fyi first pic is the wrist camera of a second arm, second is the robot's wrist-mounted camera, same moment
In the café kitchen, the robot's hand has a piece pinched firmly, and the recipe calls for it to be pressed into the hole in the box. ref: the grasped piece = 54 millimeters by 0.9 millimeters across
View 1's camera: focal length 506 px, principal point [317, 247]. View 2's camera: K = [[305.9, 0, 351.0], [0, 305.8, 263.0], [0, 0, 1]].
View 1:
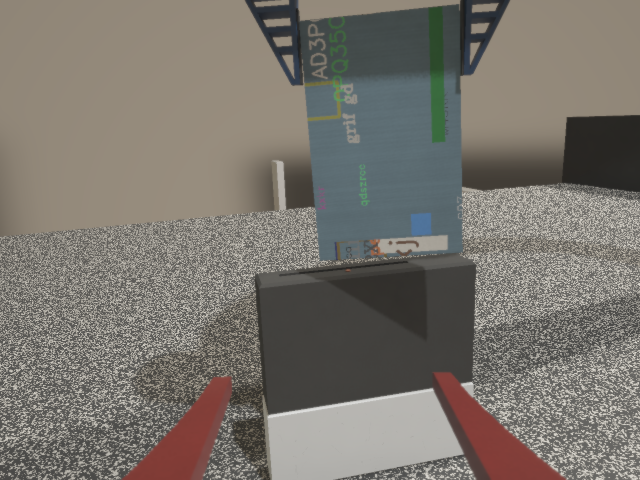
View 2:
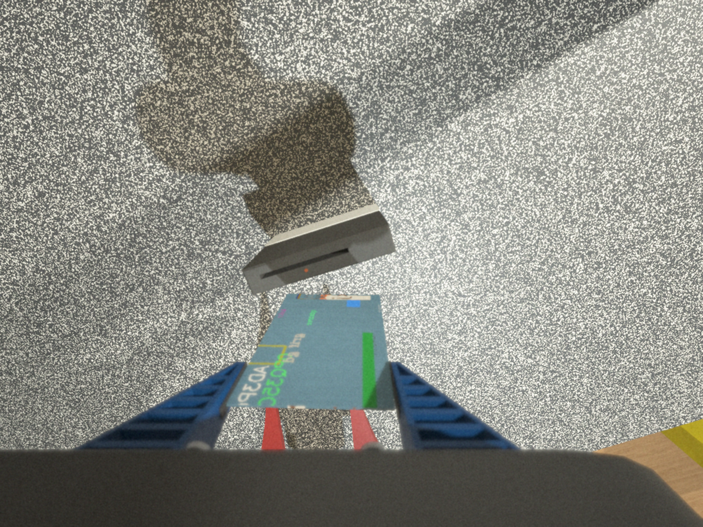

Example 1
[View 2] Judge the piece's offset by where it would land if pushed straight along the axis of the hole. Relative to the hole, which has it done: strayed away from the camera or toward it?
away

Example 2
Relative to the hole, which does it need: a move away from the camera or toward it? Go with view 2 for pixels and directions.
toward

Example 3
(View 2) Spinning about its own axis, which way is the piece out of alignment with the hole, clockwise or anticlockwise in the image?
It's out clockwise.

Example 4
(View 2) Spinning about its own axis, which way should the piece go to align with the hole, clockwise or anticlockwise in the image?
It should go anticlockwise.

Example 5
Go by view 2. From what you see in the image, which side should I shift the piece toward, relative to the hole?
The left

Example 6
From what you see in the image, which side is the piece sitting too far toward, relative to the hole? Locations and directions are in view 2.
The right

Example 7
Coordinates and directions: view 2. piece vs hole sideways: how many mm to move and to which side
21.5 mm, left

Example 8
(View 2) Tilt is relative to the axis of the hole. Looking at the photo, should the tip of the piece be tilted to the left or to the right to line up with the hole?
To the left.

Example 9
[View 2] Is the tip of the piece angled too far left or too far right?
Too far right
